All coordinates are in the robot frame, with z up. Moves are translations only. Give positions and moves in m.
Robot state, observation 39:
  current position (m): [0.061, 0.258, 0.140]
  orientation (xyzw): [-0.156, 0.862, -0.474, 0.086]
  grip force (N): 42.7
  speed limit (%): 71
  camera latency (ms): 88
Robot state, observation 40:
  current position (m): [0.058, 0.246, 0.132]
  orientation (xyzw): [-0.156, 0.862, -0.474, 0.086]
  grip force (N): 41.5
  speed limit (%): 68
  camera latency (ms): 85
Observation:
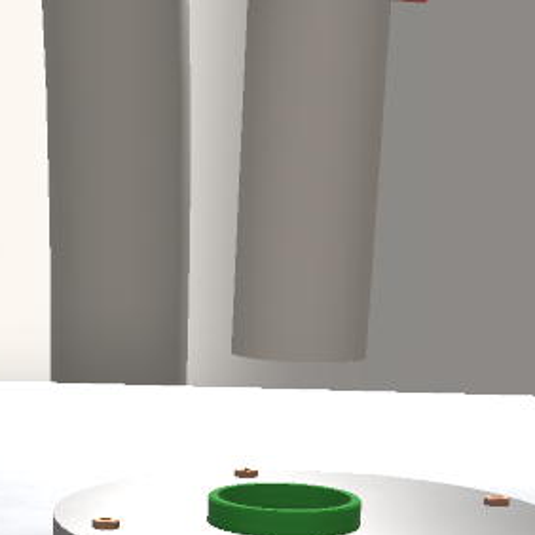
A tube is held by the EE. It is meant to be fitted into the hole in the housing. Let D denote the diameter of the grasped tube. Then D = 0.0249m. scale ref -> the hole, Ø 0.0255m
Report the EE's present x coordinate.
0.058

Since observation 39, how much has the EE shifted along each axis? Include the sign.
[-0.003, -0.012, -0.008]

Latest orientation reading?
[-0.156, 0.862, -0.474, 0.086]
